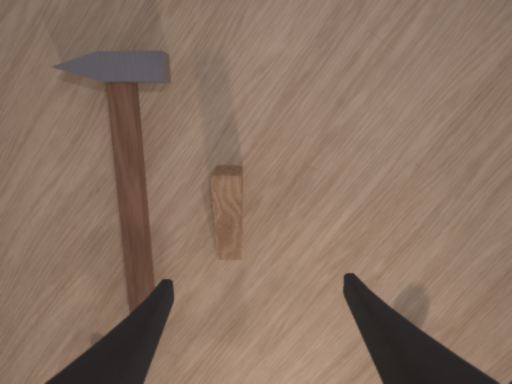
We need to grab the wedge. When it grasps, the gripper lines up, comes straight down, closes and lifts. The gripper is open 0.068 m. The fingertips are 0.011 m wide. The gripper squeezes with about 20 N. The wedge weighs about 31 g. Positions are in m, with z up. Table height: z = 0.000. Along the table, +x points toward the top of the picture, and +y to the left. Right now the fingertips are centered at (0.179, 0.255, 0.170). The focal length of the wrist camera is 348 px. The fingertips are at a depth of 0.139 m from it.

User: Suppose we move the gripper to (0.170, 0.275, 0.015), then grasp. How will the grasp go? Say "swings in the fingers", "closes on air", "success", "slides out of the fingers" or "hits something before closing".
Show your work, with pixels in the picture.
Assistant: Open fingertips: (190, 206) and (271, 203)
Their height above the table: 0.015 m
Way in: clear.
The fingers overlap it by 0.021 m from their tips.
Width at the pads: 0.022 m
Once gripped, the pads press on it head-on.
Weight: about 31 g
Center of mass: (228, 204), 0.001 m horizontally from the middle of where it's gripped
The pads can hold that.
Answer: success

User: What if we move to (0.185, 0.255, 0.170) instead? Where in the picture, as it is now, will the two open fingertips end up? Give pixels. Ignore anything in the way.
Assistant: (172, 274) and (344, 269)

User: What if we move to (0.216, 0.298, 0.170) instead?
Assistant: (52, 199) and (233, 193)

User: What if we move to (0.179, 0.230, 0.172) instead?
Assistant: (236, 291) and (407, 285)

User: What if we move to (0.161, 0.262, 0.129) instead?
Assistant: (180, 281) and (308, 277)

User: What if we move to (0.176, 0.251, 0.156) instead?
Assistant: (191, 278) and (344, 273)

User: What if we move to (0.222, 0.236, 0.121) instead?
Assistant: (228, 163) and (361, 159)

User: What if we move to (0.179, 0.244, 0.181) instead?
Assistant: (198, 304) and (382, 298)

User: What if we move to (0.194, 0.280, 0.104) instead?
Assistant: (154, 207) and (272, 203)
